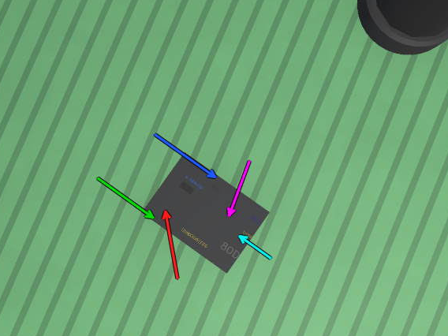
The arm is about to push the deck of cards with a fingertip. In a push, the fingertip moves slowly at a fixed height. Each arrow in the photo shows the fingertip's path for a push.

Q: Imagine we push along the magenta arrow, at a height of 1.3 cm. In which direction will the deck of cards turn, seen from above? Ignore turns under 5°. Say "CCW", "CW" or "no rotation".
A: CW

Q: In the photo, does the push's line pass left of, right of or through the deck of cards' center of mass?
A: Right of it

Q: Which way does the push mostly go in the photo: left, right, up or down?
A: down

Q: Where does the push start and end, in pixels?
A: From (249, 161) to (229, 215)
